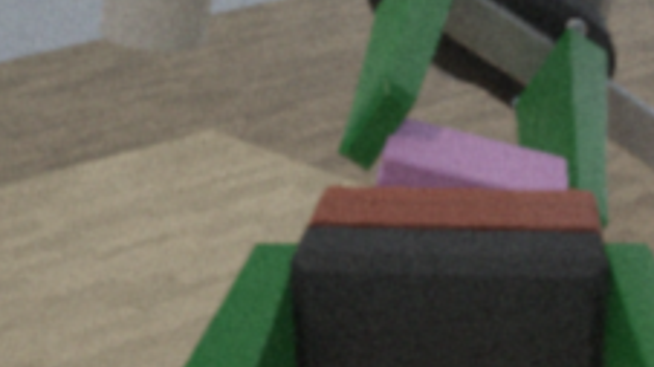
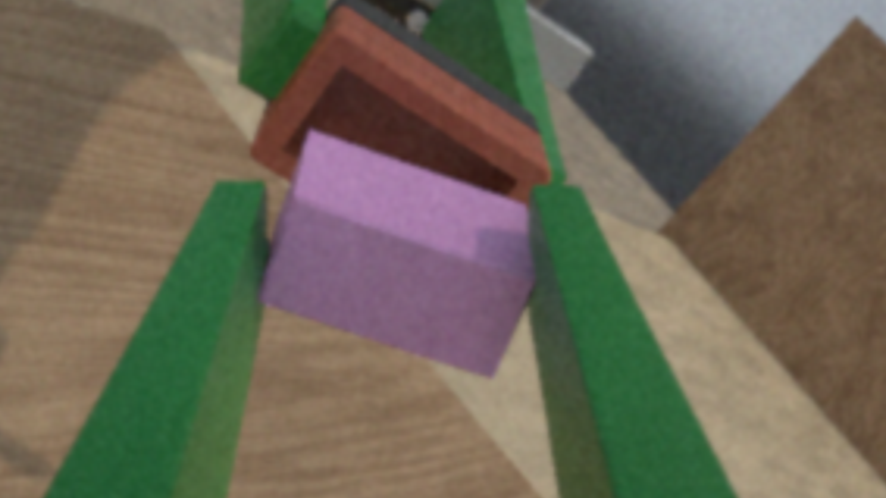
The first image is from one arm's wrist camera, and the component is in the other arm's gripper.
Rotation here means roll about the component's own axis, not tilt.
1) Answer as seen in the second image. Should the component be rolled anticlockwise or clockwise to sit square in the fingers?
anticlockwise
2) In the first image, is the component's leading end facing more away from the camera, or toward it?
toward
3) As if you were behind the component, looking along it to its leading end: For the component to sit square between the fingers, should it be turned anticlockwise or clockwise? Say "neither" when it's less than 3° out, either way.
anticlockwise
